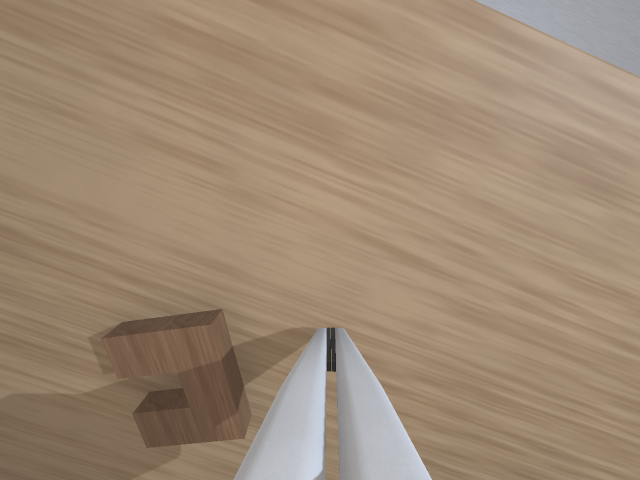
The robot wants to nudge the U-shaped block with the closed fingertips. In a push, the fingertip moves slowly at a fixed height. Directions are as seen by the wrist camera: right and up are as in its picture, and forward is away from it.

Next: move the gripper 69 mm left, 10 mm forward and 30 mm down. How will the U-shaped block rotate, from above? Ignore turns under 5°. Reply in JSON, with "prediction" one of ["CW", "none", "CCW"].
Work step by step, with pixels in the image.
The push goes from (330, 332) to (209, 378).
In the image, it goes mostly left.
The center of mass is at (188, 379). Projected to the push's height, it's at (185, 383).
The push's line passes through the center of mass.
Pushing left, through the center of mass, slides it with almost no turn.
Answer: {"prediction": "none"}
